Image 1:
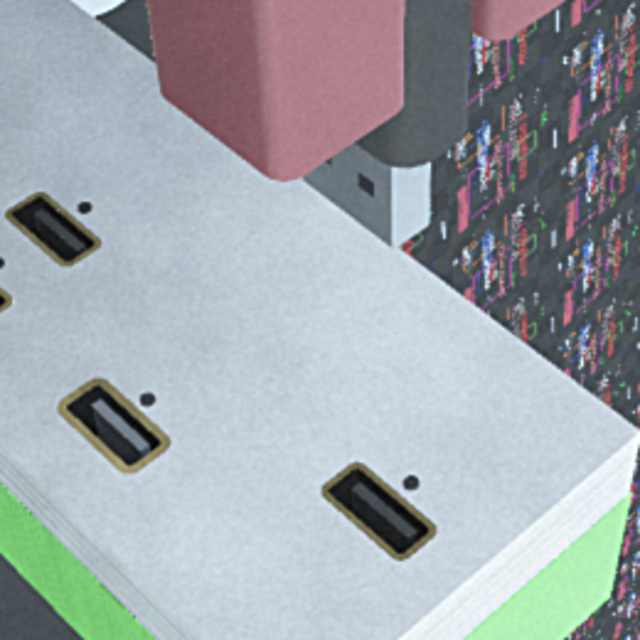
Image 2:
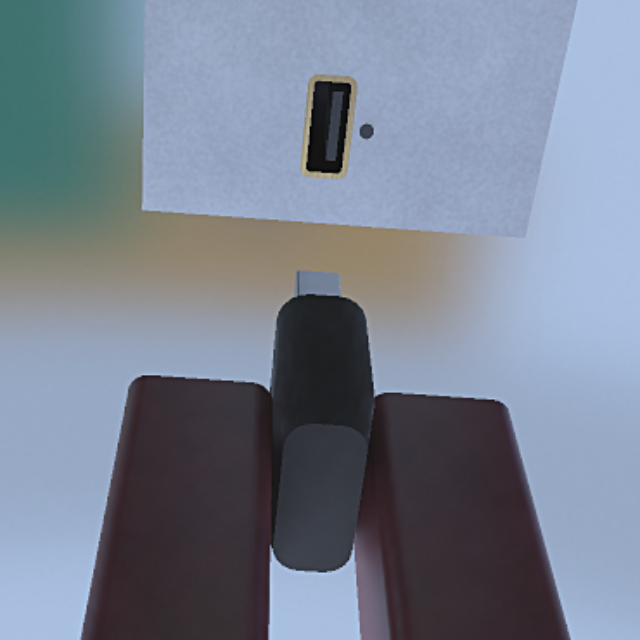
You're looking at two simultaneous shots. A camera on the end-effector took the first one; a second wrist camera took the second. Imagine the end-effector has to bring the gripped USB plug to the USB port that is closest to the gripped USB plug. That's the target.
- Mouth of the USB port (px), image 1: (378, 510)
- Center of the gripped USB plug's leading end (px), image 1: (364, 202)
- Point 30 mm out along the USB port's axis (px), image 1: (376, 347)
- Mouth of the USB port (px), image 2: (328, 128)
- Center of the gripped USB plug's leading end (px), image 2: (312, 323)
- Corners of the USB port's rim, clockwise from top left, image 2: (314, 80), (351, 83), (341, 173), (305, 171)
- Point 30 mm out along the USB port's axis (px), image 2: (335, 214)
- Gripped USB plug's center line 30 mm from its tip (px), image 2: (318, 485)
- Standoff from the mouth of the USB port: 54 mm
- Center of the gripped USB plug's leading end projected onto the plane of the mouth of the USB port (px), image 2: (305, 140)
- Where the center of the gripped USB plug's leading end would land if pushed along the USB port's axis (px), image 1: (371, 536)
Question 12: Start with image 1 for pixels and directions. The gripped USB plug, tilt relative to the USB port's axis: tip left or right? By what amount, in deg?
0.0°
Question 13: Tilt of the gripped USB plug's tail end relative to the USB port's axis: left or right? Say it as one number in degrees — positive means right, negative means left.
0.0
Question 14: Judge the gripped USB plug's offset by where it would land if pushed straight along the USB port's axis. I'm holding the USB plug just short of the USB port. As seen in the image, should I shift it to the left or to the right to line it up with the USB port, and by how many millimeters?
To the right, 1 mm
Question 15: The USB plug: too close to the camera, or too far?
Too close
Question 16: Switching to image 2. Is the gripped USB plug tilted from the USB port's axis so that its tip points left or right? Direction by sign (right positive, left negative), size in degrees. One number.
0.0
